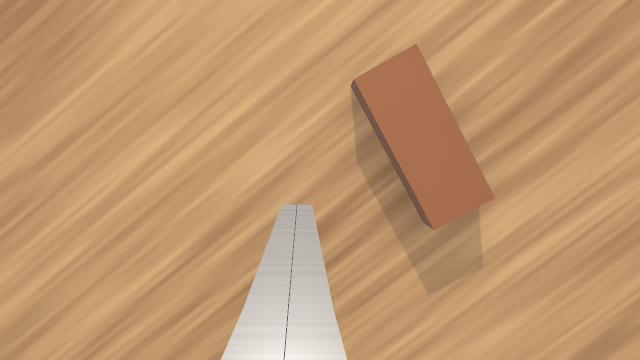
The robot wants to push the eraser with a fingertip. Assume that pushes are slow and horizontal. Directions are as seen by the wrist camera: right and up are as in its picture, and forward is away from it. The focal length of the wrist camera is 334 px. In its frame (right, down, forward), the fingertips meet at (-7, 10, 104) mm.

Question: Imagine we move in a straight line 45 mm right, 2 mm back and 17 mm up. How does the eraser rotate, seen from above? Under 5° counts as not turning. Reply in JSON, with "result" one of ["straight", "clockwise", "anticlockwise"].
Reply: {"result": "anticlockwise"}

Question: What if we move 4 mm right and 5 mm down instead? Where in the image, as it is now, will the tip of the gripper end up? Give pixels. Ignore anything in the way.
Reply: (312, 228)
